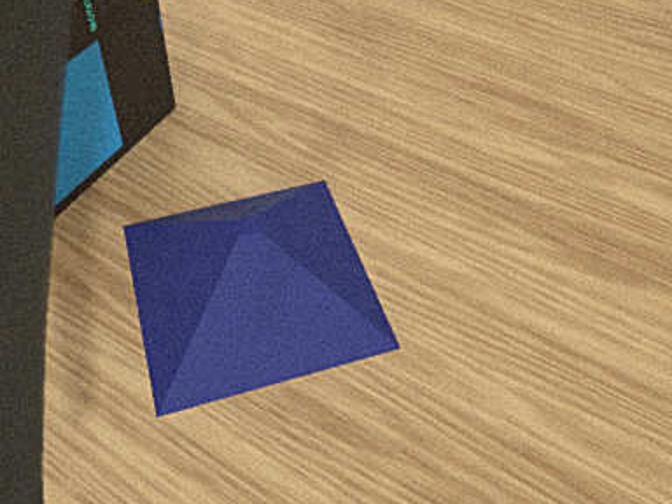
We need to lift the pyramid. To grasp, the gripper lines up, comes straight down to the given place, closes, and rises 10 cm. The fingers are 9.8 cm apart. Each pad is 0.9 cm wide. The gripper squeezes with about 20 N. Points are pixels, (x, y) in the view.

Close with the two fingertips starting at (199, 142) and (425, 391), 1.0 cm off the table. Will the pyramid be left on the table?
Yes
